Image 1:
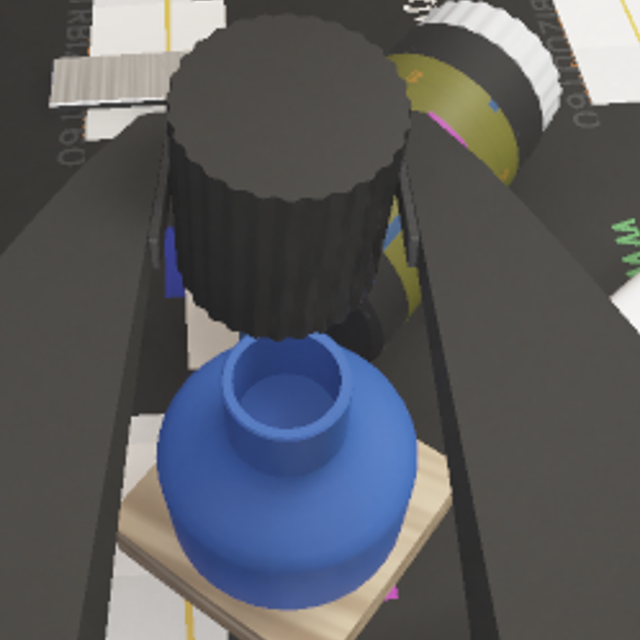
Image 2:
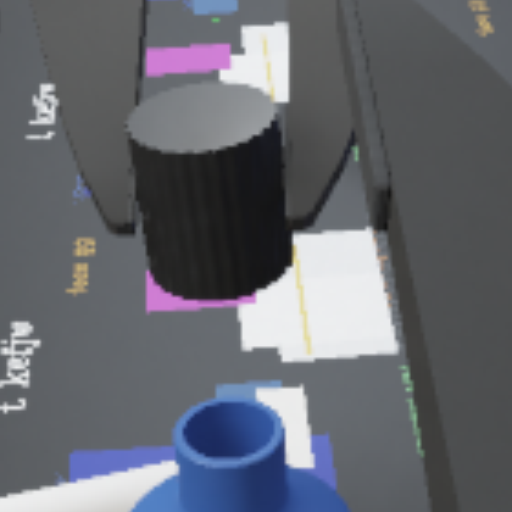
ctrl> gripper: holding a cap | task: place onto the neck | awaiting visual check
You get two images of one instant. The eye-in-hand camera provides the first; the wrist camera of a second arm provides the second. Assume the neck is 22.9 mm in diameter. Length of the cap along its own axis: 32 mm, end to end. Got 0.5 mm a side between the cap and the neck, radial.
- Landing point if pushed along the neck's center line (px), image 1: (280, 384)
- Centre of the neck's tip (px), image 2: (228, 430)
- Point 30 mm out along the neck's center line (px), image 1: (285, 288)
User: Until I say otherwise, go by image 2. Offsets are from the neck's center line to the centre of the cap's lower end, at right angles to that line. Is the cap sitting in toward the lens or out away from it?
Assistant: out
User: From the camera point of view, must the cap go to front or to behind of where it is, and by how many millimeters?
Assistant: To front, 0.9 mm
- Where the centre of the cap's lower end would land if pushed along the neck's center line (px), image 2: (234, 426)
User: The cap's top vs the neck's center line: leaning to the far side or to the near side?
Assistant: Far side
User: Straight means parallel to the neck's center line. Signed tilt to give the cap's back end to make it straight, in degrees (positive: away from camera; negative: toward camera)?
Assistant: -2°
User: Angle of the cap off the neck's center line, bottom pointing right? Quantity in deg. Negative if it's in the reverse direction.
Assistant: 3
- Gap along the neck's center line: 41.3 mm
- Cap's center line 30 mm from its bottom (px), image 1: (288, 109)
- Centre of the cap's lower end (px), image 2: (222, 261)
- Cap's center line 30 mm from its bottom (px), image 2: (203, 124)
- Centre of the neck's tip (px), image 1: (286, 379)
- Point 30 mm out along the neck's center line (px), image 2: (219, 312)
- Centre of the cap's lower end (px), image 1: (277, 251)
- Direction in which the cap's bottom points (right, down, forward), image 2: [0.13, 0.91, 0.39]
